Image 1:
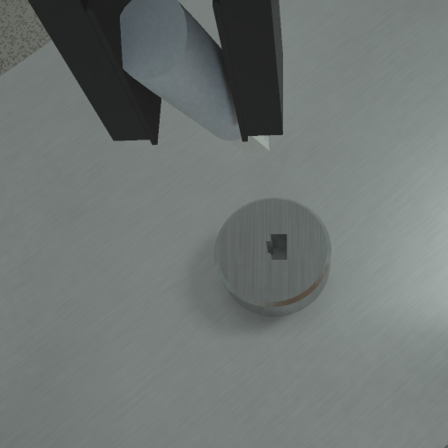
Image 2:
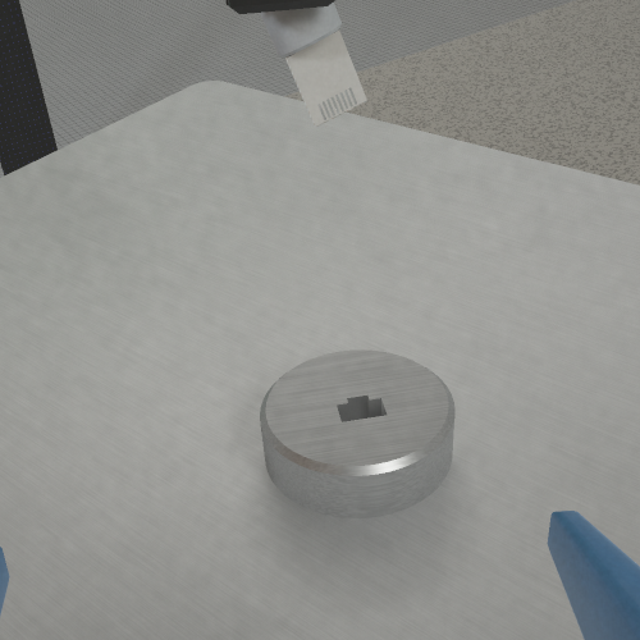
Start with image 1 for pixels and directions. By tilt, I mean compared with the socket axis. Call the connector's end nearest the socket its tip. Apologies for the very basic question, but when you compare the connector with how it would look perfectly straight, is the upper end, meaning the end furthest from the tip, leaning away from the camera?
No

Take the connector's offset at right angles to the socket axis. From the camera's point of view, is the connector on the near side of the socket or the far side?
The near side.

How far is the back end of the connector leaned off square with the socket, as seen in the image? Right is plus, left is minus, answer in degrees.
-17°
